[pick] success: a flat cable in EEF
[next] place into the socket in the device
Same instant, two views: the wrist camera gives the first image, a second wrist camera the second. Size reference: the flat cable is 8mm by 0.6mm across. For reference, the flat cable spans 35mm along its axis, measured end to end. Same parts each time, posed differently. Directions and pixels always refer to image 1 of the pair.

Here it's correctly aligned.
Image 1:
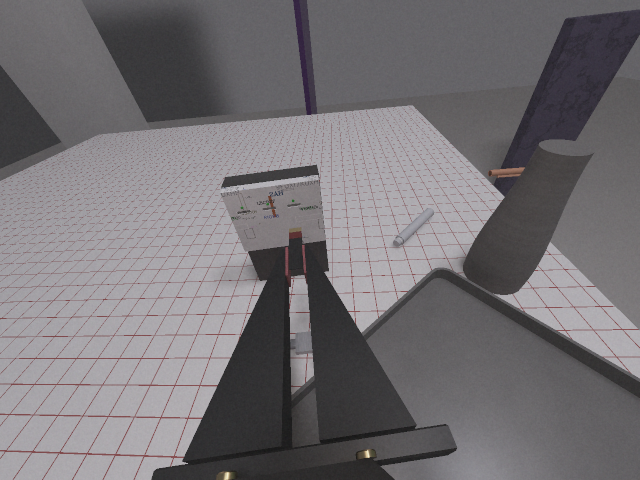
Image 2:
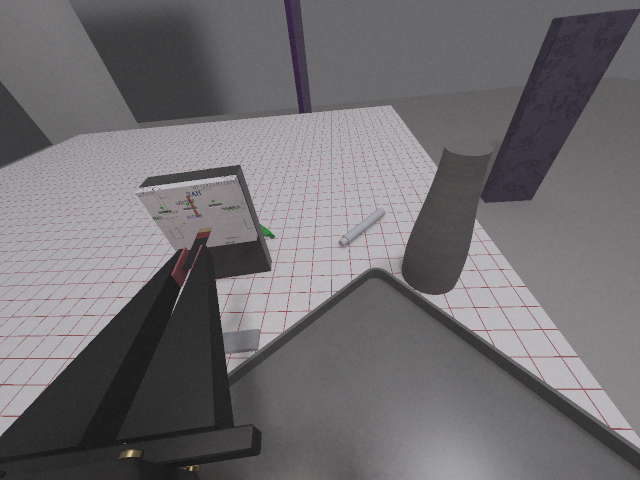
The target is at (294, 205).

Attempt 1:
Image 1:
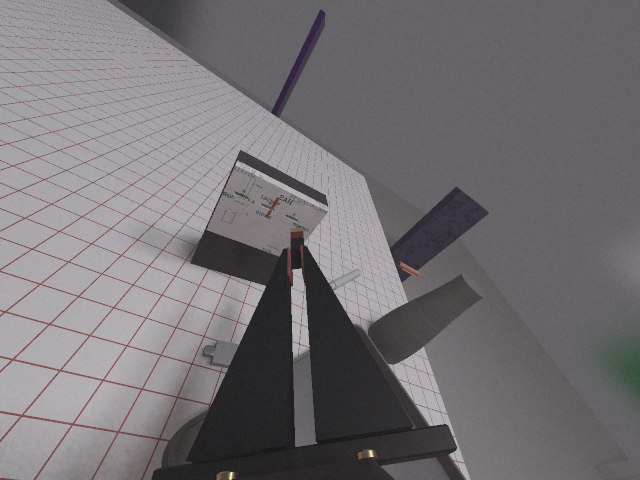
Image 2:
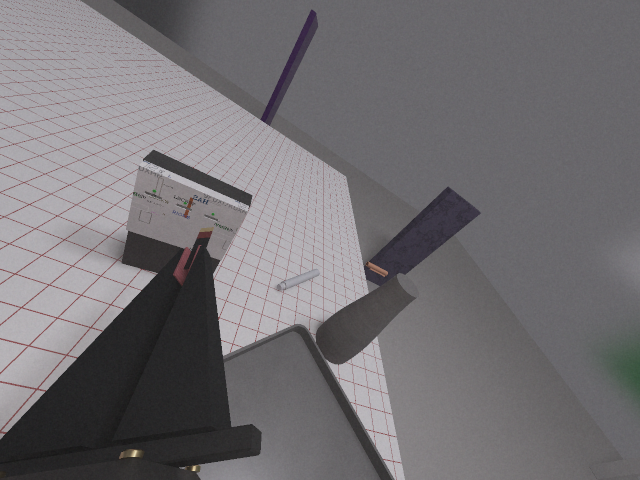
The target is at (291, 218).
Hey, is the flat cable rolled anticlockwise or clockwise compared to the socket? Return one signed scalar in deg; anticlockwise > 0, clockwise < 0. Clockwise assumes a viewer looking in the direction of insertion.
36

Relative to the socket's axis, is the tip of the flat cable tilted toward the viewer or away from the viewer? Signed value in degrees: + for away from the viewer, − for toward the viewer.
0

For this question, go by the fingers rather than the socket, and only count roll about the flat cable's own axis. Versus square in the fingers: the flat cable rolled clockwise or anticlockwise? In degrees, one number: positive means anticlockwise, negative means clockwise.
-3

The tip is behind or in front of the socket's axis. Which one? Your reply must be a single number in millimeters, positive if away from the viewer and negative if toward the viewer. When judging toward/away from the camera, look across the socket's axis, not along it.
-5.4

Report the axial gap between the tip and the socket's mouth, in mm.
18.4

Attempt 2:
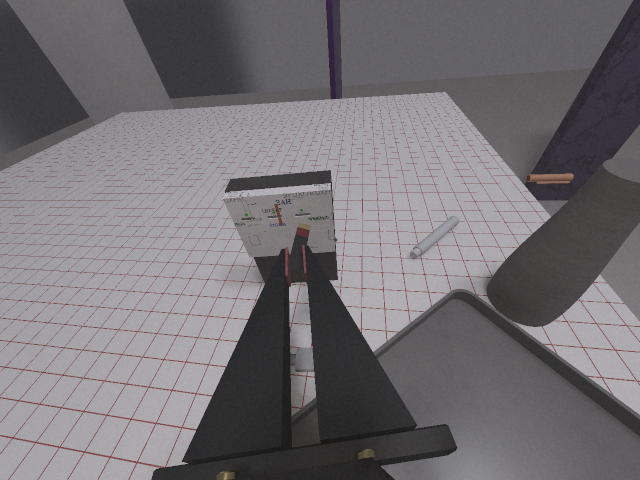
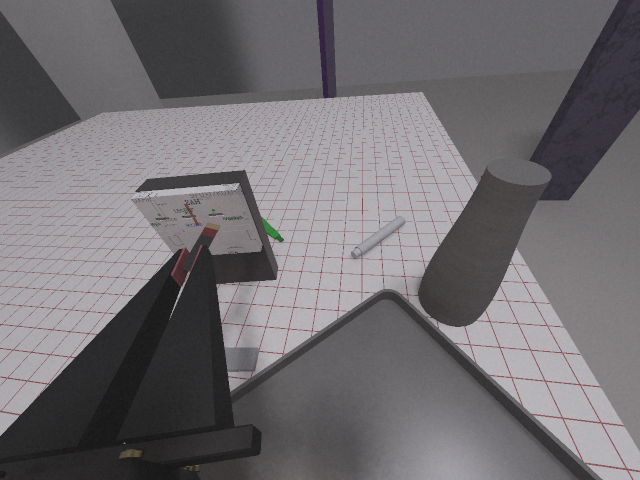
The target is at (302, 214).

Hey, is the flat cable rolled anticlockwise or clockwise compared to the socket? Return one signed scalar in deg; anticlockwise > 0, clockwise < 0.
-19

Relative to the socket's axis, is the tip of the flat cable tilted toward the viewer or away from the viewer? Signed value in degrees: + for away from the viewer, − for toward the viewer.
-6

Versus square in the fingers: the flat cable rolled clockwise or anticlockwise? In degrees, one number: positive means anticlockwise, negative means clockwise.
-18

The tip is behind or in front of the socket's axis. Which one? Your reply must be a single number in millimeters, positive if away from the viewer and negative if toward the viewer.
-0.4

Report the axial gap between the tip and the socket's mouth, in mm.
9.6

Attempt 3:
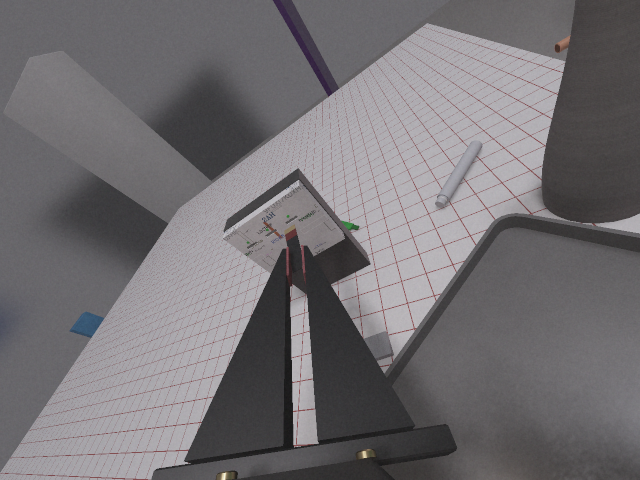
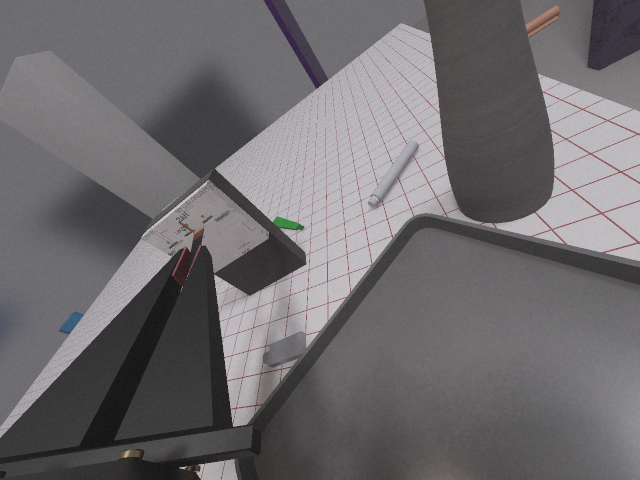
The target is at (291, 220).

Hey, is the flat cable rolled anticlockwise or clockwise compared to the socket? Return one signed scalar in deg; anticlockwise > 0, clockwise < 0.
-3

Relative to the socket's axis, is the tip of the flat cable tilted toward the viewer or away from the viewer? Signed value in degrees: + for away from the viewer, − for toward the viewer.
-2

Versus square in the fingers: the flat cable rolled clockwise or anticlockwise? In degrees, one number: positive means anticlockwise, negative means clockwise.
25

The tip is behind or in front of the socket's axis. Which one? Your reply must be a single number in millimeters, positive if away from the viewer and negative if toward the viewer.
-2.2

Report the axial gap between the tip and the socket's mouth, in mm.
11.2

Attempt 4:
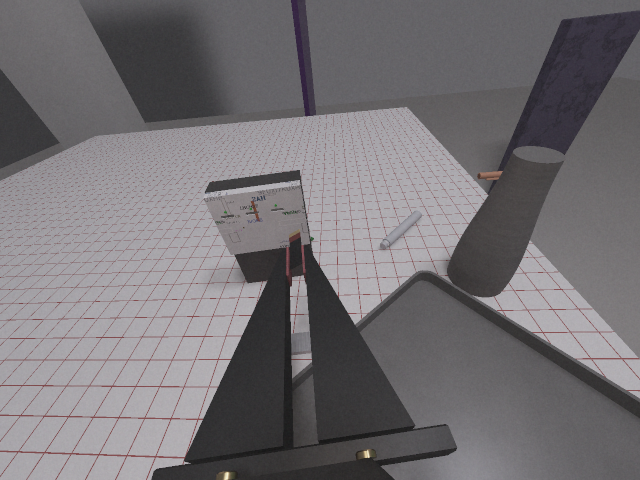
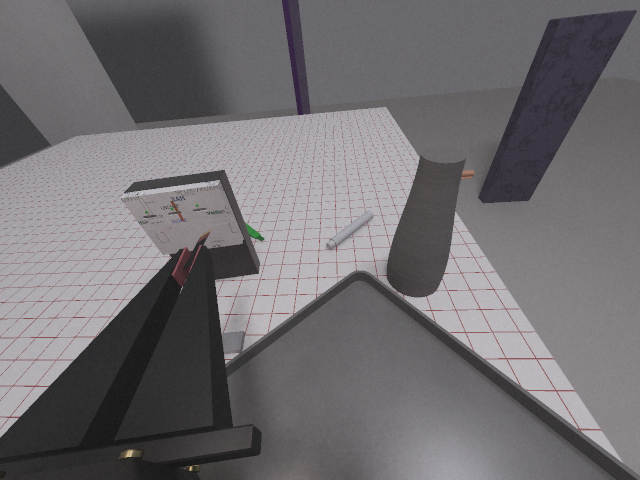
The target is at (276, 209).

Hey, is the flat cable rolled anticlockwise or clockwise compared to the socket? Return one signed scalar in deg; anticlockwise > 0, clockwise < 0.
23

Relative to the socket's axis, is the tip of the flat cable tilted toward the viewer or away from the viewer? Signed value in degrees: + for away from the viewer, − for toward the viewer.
8

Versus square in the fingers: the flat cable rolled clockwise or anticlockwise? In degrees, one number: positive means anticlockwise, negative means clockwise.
23

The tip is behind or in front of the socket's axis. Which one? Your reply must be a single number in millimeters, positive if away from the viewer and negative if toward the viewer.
-2.6

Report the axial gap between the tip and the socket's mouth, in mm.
28.9

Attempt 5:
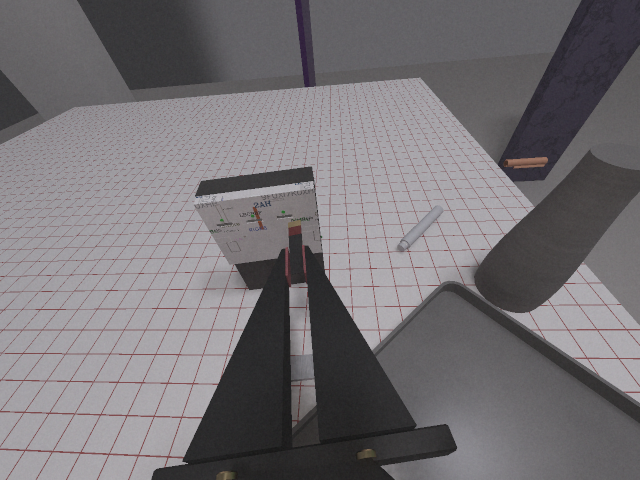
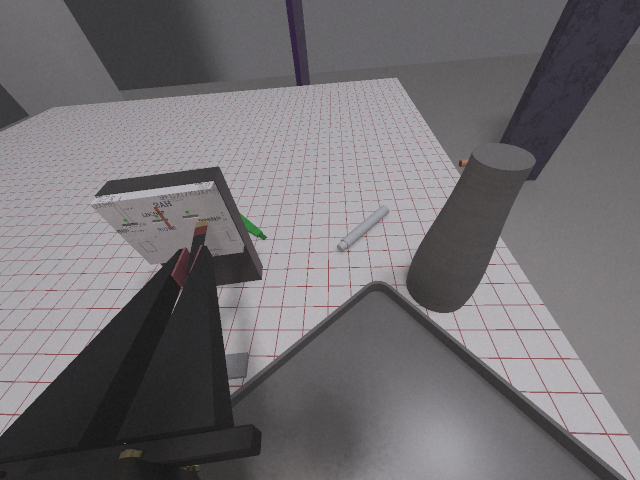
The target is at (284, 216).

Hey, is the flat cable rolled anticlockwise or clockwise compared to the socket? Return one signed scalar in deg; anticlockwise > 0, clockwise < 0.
9

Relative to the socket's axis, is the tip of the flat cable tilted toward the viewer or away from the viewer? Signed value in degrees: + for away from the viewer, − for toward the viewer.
-11

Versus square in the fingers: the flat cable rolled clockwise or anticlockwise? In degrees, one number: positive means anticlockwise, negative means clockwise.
9

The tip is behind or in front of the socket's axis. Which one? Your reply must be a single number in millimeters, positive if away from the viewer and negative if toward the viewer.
3.6

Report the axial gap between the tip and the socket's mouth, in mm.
0.4
